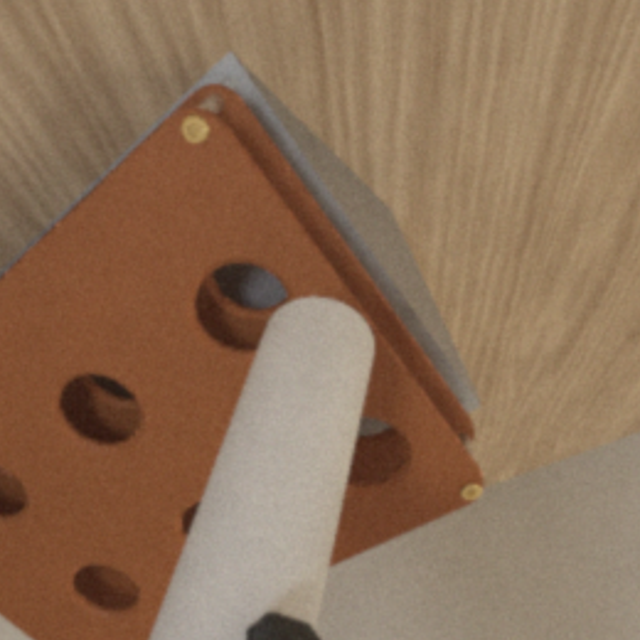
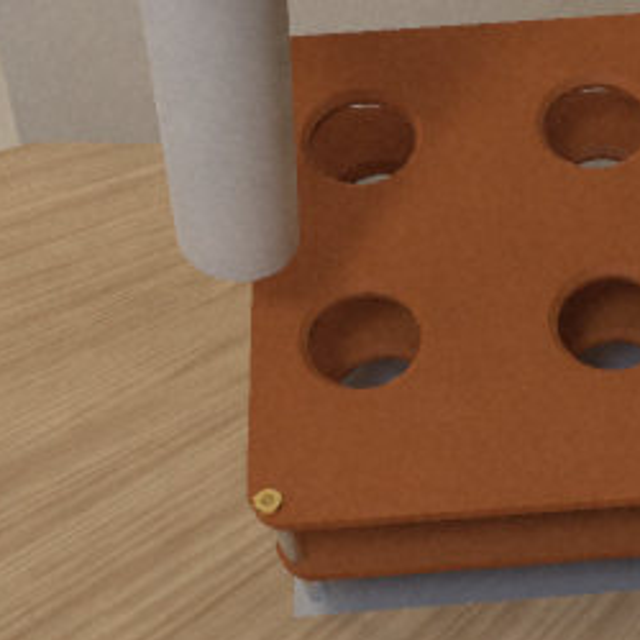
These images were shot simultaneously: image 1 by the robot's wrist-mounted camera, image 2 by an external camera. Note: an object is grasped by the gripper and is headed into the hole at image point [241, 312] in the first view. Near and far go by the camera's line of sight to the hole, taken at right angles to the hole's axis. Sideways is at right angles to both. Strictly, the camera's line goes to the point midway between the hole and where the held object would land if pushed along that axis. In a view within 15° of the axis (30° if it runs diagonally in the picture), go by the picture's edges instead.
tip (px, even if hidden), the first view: (319, 341)
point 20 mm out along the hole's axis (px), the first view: (230, 346)
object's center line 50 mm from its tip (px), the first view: (276, 490)
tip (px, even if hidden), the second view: (239, 238)
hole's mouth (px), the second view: (363, 335)
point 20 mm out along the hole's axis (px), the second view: (346, 286)
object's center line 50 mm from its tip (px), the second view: (221, 69)
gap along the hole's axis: 28.6 mm
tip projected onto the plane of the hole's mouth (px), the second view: (269, 310)
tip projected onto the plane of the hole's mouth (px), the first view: (325, 292)
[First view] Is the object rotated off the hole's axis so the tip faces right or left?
right
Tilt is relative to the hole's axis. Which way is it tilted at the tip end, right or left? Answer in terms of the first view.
right
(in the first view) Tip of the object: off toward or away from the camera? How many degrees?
Toward, 10°
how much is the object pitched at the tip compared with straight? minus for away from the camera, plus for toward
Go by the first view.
+10°
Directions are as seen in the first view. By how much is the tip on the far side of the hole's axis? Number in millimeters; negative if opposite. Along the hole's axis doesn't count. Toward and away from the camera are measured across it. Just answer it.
-11.2
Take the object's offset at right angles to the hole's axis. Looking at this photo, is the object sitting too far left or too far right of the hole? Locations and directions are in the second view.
It's sitting too far left.
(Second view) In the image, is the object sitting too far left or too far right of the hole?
Left
